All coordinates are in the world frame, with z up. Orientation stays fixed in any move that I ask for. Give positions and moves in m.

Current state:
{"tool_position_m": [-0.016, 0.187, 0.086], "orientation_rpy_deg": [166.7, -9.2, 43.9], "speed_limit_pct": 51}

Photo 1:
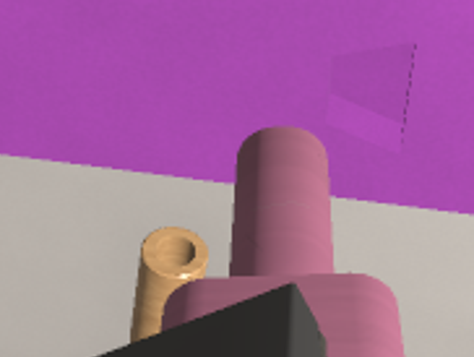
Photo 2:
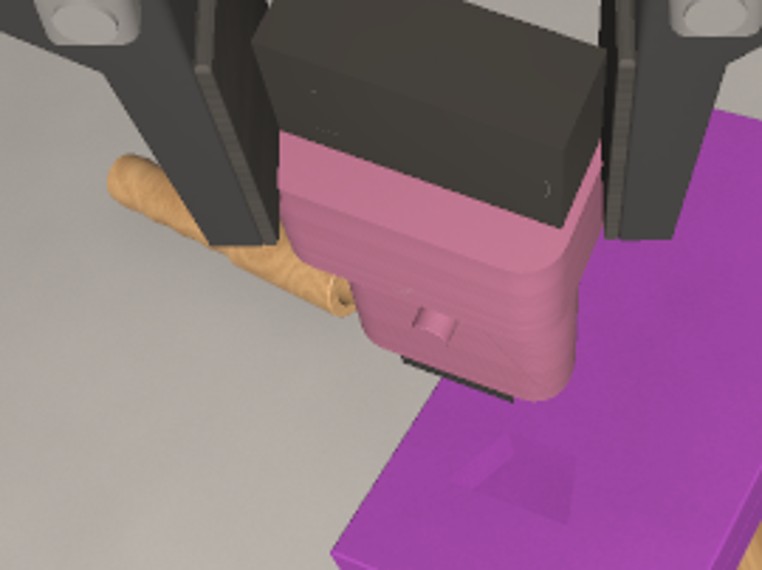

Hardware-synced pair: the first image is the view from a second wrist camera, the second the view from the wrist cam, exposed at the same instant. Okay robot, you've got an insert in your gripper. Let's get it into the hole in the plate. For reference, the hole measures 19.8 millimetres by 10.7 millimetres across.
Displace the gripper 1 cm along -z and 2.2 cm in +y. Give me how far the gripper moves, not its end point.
[0.000, 0.022, -0.010]

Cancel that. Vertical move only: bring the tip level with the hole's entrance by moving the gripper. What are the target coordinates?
[-0.016, 0.187, 0.076]
